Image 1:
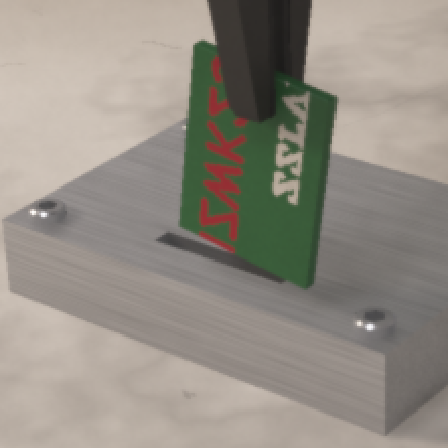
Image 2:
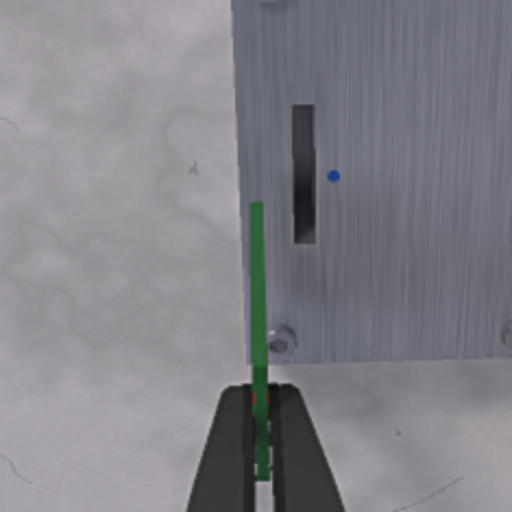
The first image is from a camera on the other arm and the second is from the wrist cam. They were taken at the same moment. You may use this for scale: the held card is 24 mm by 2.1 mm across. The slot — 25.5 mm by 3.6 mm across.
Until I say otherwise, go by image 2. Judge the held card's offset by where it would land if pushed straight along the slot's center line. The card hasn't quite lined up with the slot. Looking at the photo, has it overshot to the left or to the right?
It has overshot to the left.
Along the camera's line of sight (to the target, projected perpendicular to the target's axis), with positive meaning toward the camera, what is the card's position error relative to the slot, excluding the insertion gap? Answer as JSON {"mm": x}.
{"mm": -10.2}
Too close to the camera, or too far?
Too far.
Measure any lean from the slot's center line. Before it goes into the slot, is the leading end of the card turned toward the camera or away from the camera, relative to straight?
toward
